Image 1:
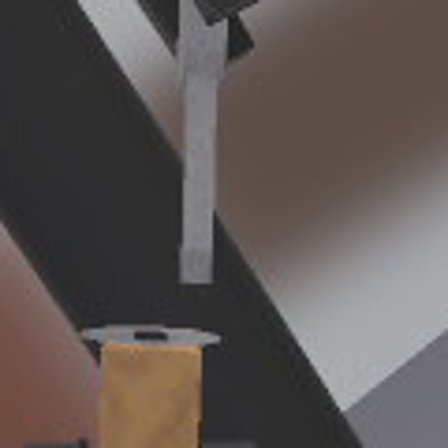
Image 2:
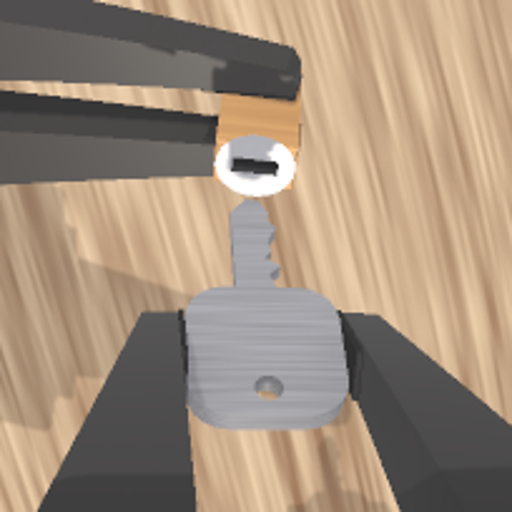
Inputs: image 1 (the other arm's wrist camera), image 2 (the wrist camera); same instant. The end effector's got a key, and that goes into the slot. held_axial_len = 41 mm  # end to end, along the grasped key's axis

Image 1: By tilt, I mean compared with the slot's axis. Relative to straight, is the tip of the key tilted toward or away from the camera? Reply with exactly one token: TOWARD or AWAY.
TOWARD

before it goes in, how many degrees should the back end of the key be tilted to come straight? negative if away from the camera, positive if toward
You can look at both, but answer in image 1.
+8°

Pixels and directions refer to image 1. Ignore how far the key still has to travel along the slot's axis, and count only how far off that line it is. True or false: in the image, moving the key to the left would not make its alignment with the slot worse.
True
